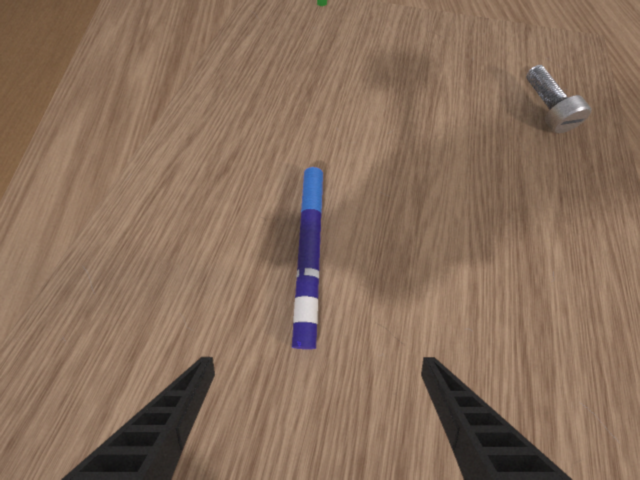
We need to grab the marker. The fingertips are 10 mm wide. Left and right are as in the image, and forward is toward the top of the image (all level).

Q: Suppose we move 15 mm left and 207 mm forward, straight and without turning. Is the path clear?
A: Yes

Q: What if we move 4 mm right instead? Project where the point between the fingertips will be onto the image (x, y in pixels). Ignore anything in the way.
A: (327, 365)

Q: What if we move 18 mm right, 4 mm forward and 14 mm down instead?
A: (355, 358)
